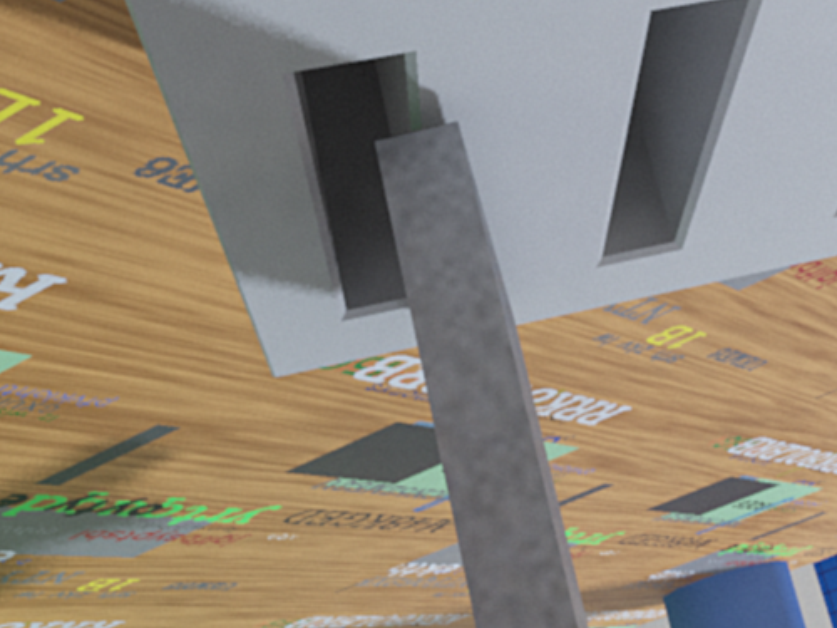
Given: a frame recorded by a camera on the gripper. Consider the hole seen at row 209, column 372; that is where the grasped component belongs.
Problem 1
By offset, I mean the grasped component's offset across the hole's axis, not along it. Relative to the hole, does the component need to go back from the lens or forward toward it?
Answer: Forward toward the lens, 7 mm.
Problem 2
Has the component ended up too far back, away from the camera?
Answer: Yes
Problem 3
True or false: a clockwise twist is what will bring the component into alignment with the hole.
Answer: True
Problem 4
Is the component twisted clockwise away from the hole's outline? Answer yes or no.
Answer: No
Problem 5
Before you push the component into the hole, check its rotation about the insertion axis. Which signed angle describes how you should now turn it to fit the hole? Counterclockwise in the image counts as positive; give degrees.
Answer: -6.8°
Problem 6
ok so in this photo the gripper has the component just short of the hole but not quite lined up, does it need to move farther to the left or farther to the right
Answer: farther to the left
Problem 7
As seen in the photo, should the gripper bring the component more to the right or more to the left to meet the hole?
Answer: It should bring it more to the left.
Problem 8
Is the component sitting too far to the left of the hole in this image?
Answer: No
